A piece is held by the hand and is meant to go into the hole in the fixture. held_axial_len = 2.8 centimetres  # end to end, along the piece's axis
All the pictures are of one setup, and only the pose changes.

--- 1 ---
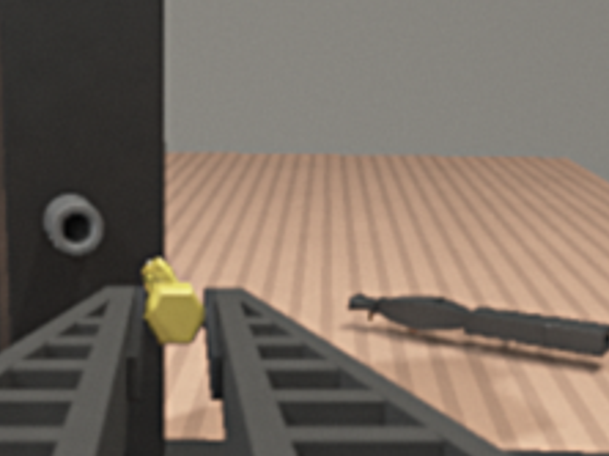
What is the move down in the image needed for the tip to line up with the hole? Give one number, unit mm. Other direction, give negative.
-0.9

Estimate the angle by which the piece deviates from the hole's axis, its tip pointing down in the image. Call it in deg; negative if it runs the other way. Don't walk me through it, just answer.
0
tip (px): (158, 274)

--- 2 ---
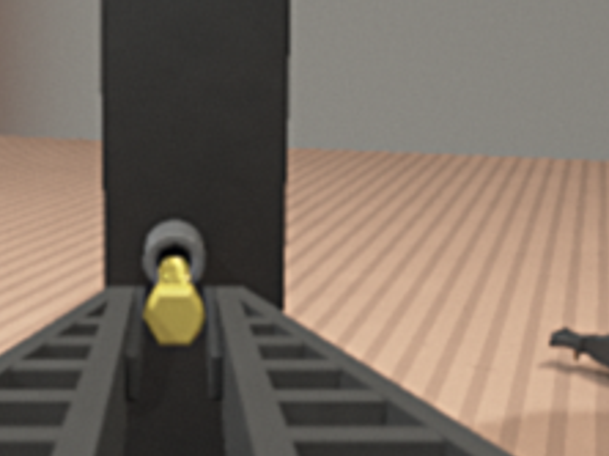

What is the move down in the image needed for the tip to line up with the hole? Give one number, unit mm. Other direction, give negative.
0.0

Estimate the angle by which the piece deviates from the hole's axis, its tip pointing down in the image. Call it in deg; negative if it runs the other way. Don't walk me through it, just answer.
0
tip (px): (174, 272)

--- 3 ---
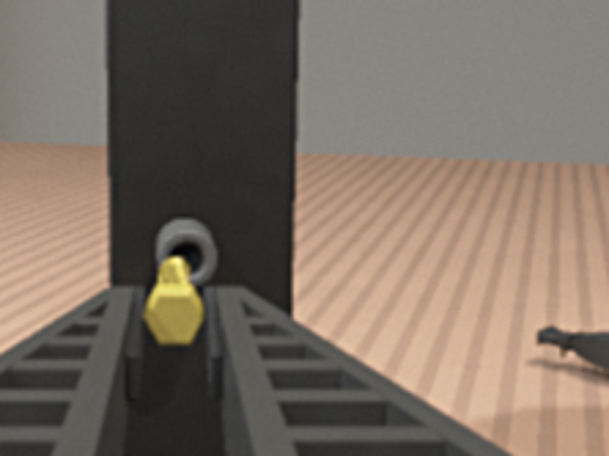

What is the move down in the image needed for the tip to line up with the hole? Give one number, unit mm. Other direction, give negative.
-0.1

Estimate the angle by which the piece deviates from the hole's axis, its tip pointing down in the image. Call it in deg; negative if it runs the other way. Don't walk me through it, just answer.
0
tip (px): (174, 272)
